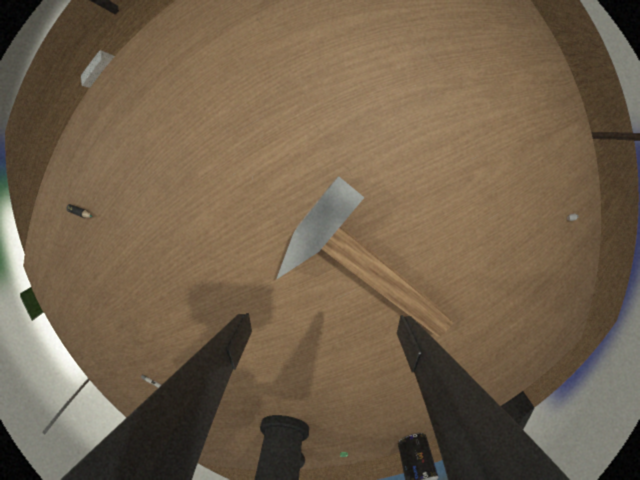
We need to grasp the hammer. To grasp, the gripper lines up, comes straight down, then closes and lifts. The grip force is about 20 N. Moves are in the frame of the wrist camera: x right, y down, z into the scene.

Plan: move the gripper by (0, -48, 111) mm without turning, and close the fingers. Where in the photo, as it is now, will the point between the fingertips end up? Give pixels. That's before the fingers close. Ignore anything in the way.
(322, 229)

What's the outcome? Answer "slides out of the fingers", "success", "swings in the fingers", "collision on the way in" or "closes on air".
success

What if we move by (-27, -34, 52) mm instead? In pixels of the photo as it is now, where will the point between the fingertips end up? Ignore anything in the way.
(280, 246)

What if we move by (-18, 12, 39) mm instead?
(293, 320)
